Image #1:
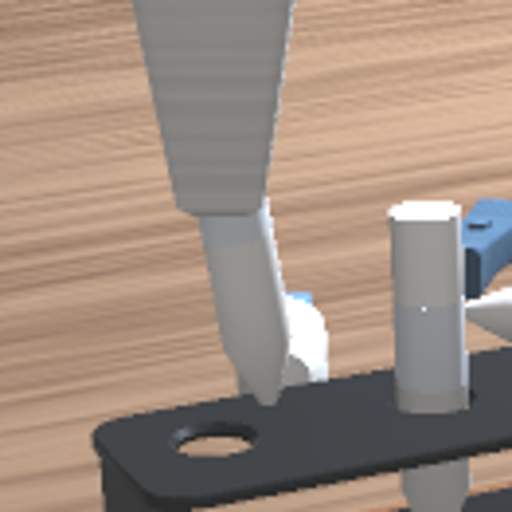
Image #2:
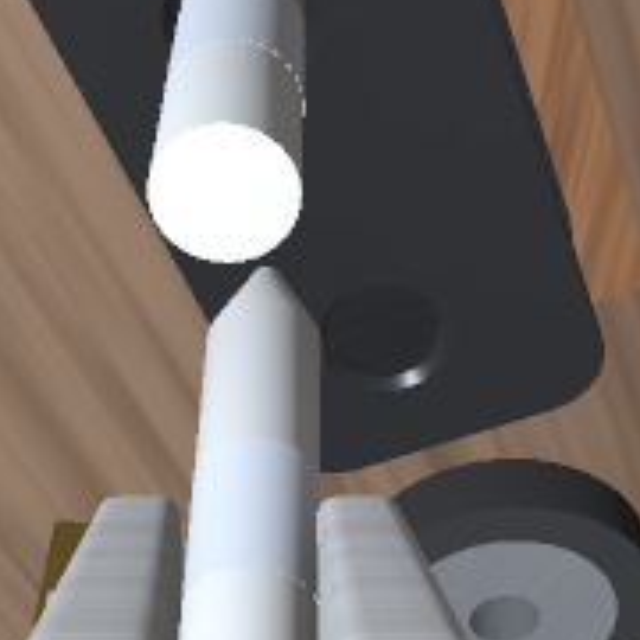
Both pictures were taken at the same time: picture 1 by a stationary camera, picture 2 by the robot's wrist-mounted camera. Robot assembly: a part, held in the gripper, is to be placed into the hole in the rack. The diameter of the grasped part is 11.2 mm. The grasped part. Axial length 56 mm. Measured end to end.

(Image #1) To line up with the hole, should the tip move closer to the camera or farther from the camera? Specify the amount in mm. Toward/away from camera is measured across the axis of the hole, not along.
Closer, 12 mm
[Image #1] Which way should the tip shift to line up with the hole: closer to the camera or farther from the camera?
Closer
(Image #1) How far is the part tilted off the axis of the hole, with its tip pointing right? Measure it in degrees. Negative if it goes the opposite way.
7
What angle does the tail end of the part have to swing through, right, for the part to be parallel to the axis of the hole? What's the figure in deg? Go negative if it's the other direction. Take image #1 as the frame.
7
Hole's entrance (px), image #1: [214, 438]
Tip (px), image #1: [269, 402]
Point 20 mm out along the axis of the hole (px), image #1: [206, 315]
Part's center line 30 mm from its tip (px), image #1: [234, 222]
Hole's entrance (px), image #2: [385, 337]
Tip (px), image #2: [267, 276]
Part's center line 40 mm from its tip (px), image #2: [251, 589]
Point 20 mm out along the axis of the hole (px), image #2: [392, 458]
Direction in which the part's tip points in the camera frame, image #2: [0.04, -0.78, 0.63]
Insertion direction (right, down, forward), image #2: [0.04, -0.69, 0.72]
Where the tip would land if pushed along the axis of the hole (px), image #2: [267, 271]
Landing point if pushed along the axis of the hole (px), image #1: [269, 408]
